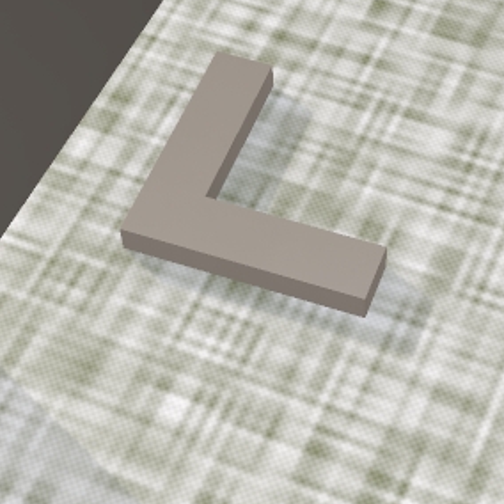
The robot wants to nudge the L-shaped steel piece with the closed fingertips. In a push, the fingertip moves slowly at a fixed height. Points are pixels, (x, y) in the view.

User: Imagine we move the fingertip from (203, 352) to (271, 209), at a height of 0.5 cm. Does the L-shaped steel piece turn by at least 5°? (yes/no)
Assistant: yes

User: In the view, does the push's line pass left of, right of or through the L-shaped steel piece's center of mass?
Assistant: Right of it

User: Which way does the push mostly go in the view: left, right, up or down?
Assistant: up
